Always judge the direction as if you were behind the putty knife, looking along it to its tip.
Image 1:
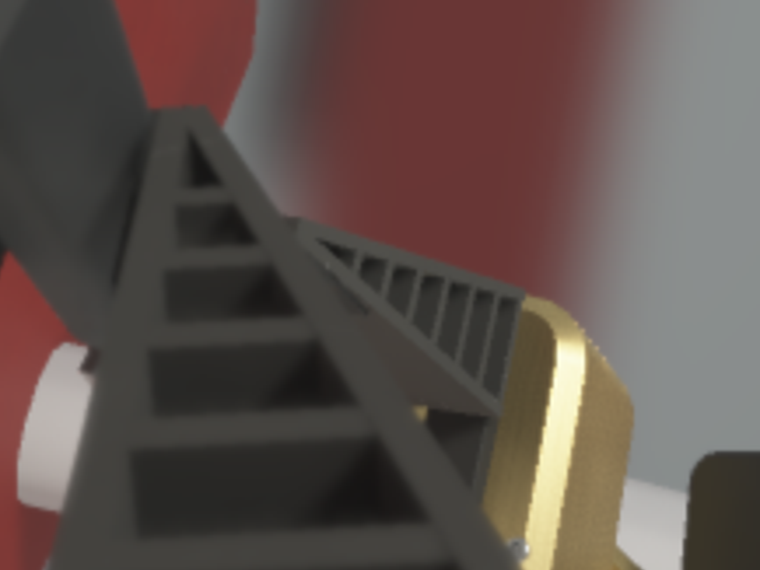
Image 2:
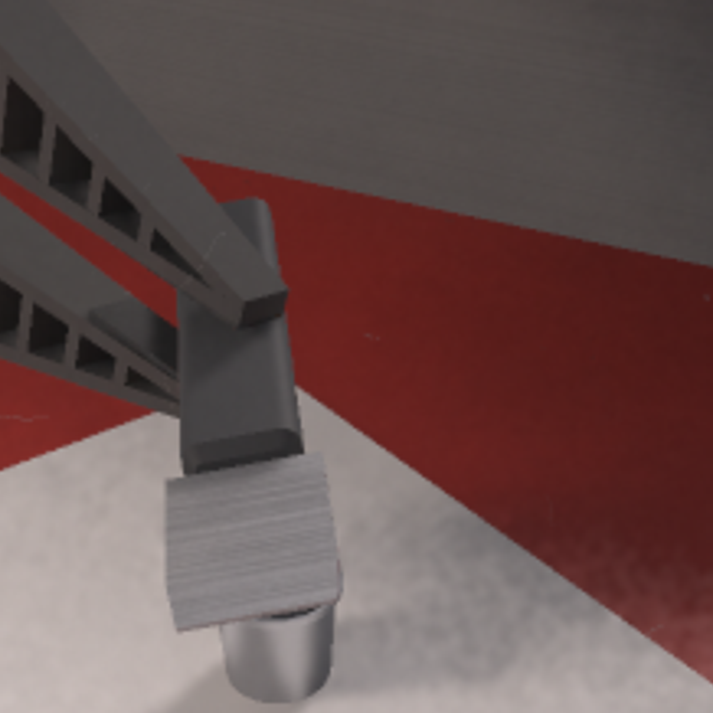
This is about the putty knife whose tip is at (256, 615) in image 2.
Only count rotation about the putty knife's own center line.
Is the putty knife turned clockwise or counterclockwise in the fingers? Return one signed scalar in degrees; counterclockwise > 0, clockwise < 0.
-24.3
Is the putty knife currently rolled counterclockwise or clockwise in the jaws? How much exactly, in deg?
Clockwise, 24.3°
